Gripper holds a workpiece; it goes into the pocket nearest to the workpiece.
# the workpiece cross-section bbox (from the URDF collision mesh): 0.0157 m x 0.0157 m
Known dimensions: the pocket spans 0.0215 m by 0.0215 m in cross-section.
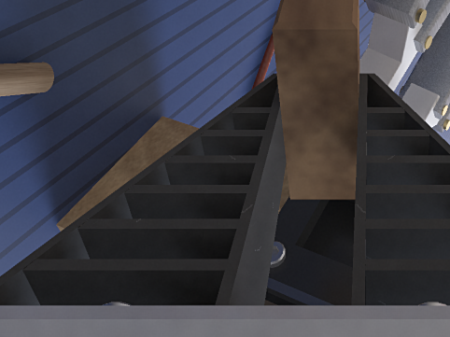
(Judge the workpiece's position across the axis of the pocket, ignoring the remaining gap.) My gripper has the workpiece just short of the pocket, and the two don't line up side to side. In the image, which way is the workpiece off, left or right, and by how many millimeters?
Left, 3 mm
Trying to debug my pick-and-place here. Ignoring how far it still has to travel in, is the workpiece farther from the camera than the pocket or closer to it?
Closer
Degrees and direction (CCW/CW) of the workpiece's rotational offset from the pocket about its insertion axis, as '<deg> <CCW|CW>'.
23 CCW
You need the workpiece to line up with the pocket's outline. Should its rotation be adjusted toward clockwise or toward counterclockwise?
It should be adjusted toward clockwise.
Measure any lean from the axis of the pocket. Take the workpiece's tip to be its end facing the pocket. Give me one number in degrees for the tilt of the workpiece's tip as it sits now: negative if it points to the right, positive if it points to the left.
+3°
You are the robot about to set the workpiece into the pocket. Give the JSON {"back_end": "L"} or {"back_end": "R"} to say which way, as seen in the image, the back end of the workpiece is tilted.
{"back_end": "R"}
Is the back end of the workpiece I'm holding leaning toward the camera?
No.
